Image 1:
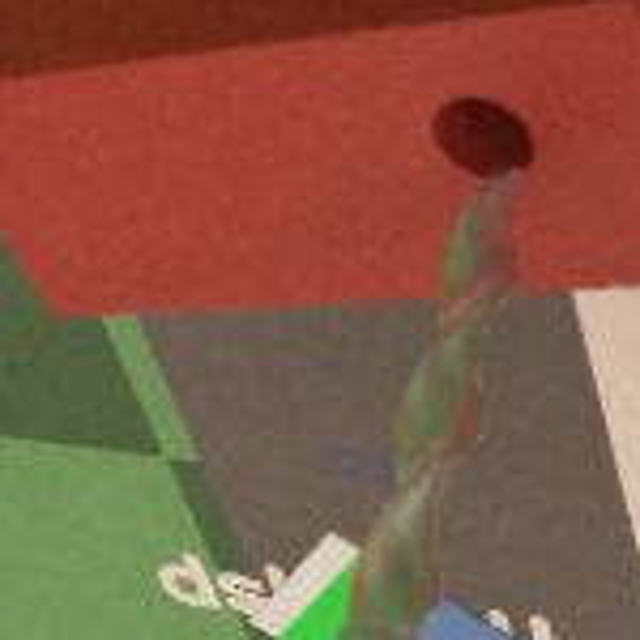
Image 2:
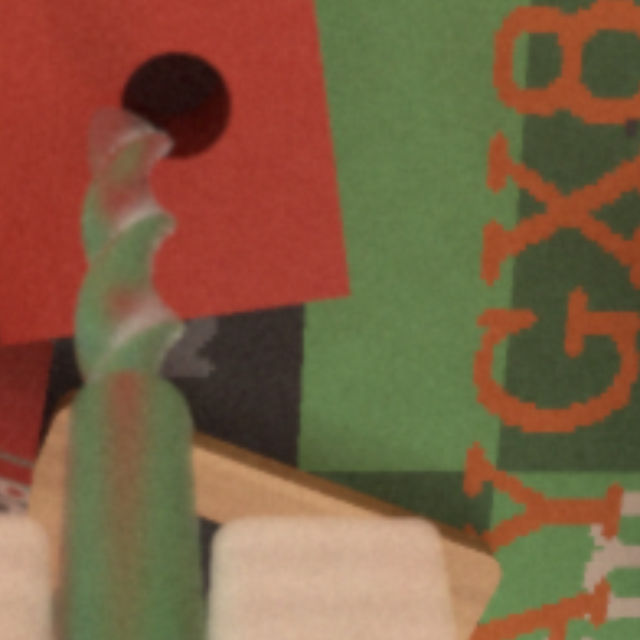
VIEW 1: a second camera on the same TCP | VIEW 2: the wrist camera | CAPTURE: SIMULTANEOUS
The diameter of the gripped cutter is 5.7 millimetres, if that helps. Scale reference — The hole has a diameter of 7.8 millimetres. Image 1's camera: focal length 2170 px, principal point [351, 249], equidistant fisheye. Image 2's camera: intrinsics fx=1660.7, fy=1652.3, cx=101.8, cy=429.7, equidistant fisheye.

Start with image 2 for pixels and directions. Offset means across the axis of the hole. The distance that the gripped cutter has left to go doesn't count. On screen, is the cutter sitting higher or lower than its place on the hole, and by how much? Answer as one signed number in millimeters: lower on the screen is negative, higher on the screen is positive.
-1 mm
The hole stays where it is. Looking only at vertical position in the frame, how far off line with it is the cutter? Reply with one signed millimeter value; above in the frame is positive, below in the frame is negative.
-1 mm
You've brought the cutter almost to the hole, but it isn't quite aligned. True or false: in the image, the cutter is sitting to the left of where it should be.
True
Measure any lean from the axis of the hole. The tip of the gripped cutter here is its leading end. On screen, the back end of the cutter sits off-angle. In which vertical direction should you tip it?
Up
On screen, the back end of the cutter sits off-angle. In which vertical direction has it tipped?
Down
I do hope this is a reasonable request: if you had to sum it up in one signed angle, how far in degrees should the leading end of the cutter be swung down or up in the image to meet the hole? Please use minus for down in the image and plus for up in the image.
-8°
